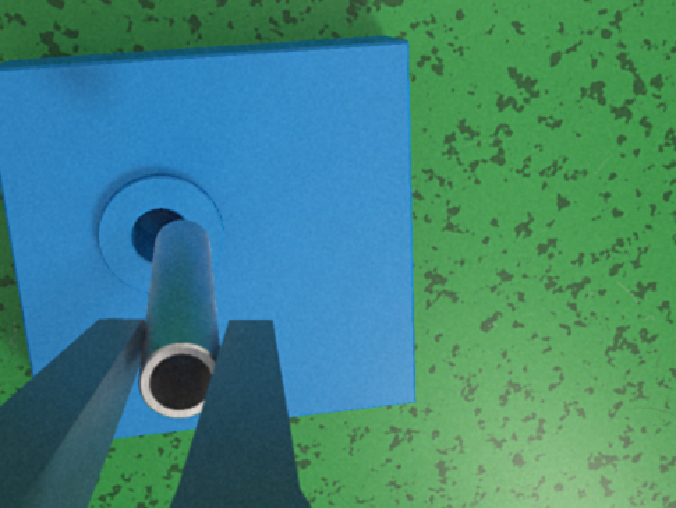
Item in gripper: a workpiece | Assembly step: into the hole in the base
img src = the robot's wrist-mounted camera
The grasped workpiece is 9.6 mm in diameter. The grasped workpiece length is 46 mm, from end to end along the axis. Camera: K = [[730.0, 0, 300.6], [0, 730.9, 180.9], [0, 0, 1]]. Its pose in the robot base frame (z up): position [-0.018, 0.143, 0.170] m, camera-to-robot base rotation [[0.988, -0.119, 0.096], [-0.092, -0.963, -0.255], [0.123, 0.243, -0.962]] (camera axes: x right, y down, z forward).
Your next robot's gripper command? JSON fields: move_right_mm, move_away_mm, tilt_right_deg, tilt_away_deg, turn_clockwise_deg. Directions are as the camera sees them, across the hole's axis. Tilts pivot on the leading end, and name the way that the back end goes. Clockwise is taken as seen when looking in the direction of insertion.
{"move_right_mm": -4.3, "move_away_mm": 6.7, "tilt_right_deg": -2, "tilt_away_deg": 0, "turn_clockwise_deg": 0}
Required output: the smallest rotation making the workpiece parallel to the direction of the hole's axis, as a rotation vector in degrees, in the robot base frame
[-1, -2, 0]
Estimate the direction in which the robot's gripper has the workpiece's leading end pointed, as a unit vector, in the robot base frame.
[-0.03, 0.02, -1.00]
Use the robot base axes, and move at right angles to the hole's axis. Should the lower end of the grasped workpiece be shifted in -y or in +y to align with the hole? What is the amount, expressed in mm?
5 mm -y
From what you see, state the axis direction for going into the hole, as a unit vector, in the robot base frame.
[0.00, 0.00, -1.00]
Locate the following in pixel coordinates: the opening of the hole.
(161, 237)
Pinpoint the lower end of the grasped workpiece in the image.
(182, 245)
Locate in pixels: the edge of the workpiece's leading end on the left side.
(155, 242)
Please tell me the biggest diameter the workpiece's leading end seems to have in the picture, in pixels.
55
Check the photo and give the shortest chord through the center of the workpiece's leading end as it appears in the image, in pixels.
51
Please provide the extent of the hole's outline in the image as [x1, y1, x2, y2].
[131, 208, 190, 264]
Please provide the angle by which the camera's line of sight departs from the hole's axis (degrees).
18.7
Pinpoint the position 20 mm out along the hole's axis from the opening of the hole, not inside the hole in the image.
(154, 271)
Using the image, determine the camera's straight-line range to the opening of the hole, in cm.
15.4 cm
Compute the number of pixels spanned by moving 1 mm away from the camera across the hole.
4.6
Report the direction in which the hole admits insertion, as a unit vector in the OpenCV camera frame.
[-0.12, -0.24, 0.96]
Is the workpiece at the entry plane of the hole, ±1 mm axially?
no
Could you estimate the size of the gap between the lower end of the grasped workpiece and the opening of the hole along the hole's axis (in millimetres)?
23
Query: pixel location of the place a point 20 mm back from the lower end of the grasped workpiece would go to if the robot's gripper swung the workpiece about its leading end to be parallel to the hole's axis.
(178, 289)
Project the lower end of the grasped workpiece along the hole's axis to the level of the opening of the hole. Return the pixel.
(186, 208)
